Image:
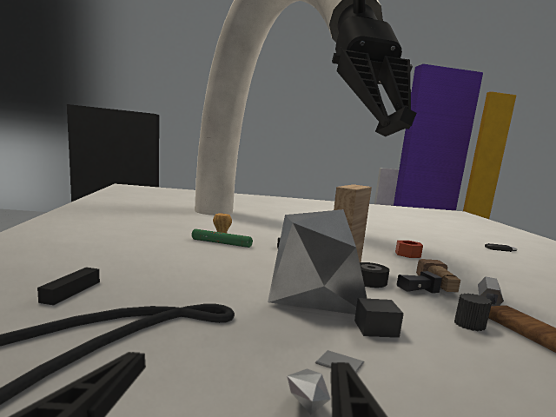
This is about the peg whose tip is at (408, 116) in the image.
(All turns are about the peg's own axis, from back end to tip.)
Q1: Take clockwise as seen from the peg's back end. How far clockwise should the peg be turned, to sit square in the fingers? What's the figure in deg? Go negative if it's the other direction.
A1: 19
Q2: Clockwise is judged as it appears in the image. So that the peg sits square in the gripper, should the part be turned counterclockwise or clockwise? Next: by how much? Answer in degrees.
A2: 19° counterclockwise
